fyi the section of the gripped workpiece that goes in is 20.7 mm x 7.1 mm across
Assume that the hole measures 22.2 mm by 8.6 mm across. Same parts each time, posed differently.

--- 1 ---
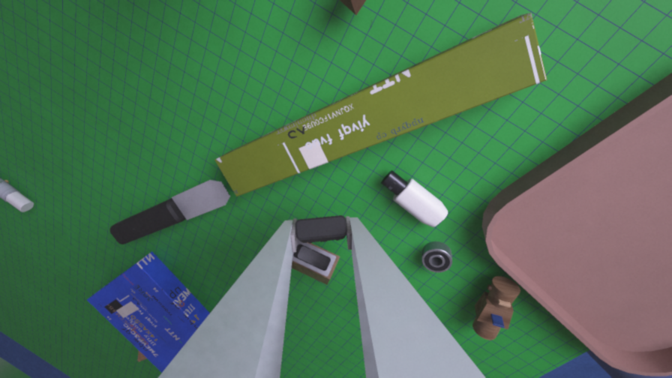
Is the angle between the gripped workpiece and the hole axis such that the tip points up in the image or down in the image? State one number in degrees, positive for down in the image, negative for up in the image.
0
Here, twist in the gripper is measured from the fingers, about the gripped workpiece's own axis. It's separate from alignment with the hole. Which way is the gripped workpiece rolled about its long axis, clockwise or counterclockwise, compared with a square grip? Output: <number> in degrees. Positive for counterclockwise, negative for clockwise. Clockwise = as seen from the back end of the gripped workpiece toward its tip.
3
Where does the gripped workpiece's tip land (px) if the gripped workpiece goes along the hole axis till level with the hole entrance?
(323,236)
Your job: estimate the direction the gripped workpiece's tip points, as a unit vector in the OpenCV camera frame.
[0.01, 0.24, 0.97]

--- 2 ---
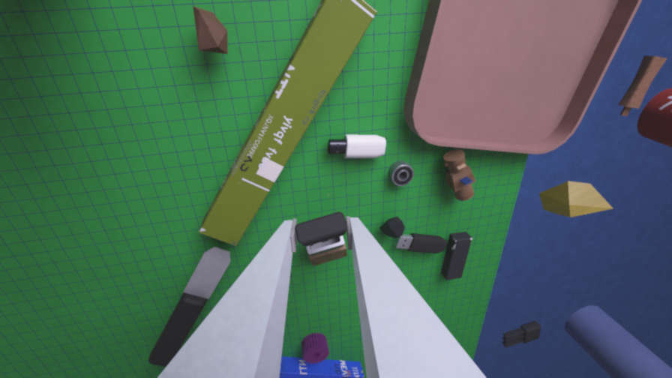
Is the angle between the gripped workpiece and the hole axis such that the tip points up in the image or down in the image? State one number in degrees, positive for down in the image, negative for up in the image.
0
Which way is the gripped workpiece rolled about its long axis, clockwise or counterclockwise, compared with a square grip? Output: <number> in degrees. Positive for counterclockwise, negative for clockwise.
14
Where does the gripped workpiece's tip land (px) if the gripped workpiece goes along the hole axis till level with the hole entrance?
(324,239)
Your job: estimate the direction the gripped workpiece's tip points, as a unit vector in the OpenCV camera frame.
[0.01, 0.24, 0.97]

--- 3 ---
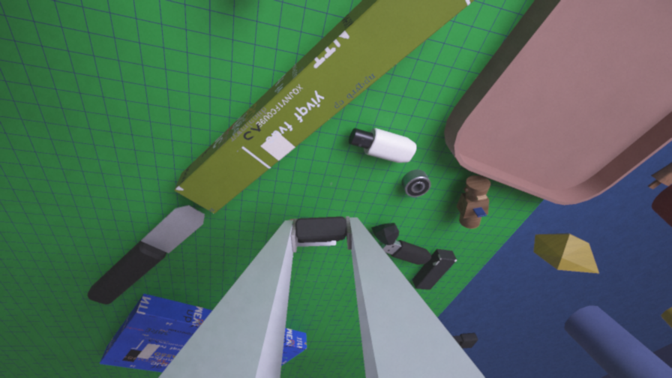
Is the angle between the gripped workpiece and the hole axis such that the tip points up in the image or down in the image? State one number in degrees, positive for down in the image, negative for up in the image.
12
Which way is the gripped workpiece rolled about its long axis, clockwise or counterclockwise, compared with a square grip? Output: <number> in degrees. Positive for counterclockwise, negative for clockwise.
0
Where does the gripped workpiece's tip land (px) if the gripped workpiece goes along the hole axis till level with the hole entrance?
(322,235)
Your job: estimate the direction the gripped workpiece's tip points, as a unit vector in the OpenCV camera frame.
[0.01, 0.24, 0.97]

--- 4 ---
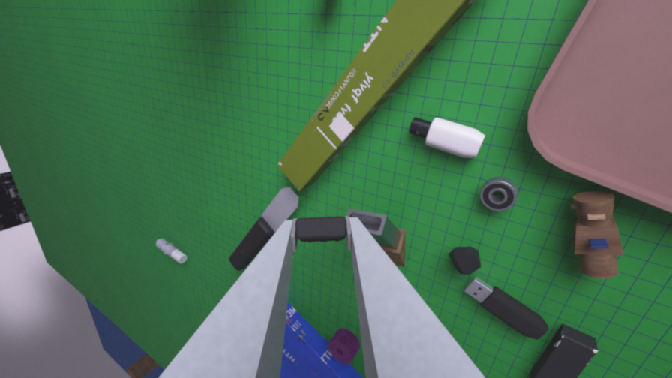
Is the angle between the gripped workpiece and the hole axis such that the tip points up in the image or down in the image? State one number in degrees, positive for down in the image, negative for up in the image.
-12
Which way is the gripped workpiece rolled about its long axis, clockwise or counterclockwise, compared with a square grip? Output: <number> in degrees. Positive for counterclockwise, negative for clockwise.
0
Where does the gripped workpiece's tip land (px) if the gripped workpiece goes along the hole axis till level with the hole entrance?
(332,241)
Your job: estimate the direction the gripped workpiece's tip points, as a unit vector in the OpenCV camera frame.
[0.01, 0.24, 0.97]

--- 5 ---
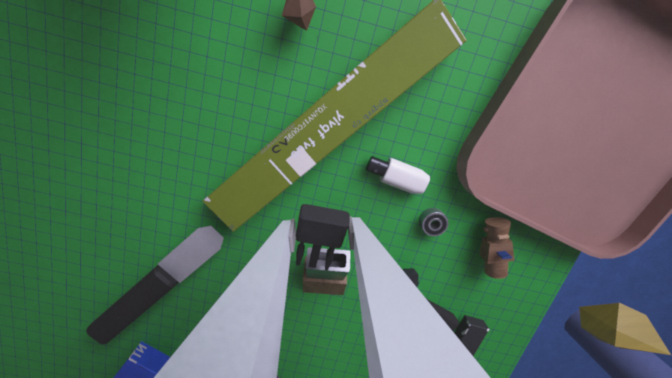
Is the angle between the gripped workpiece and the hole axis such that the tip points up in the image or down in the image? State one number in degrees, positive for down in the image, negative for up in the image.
21
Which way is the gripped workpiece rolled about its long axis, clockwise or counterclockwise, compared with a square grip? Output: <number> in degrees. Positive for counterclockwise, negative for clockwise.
-6
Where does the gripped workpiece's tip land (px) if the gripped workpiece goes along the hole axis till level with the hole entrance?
(312,265)
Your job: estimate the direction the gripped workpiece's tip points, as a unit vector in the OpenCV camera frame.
[-0.18, 0.71, 0.68]

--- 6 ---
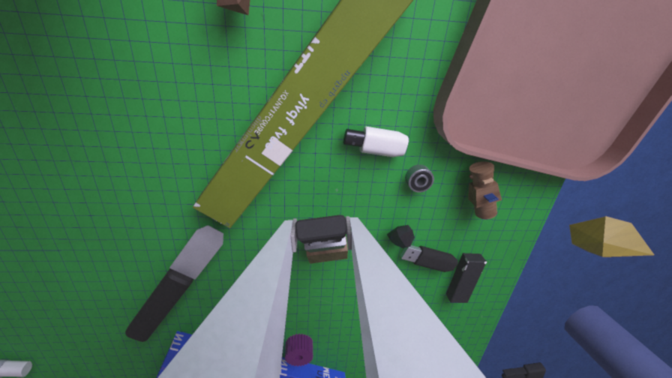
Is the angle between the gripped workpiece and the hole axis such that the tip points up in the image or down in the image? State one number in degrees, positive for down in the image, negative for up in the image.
0
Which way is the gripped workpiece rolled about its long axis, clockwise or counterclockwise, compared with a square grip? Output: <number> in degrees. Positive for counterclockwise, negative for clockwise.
5
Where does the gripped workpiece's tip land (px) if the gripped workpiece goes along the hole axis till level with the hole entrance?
(324,237)
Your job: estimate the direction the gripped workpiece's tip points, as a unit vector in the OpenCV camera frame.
[0.01, 0.24, 0.97]

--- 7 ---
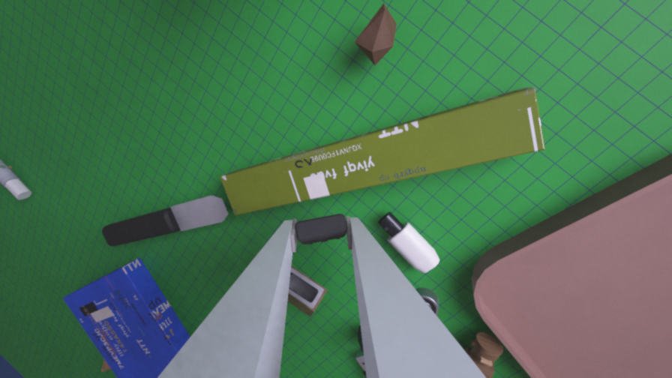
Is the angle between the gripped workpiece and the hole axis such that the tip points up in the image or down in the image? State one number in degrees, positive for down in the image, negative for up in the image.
-5
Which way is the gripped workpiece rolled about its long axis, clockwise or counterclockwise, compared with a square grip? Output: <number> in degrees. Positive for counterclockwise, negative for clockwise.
8
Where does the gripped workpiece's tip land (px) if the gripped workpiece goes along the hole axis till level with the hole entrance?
(323,238)
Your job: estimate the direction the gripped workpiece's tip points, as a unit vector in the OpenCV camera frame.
[0.01, 0.24, 0.97]

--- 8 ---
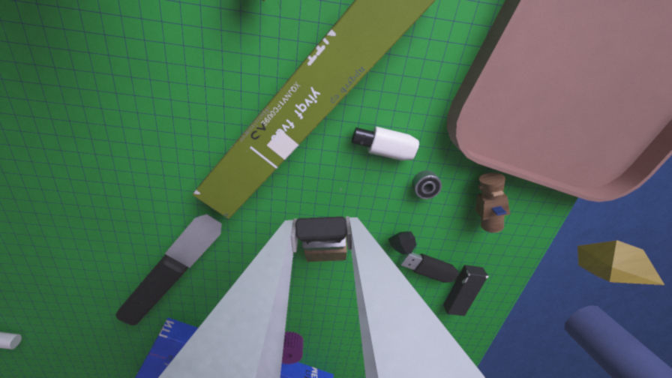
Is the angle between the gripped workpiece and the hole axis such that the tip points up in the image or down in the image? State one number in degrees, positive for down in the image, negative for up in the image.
0
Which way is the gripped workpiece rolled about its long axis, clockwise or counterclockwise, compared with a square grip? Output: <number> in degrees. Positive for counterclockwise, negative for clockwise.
0
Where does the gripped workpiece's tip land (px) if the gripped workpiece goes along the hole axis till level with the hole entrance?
(323,236)
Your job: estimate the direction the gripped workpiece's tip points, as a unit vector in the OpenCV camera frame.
[0.01, 0.24, 0.97]
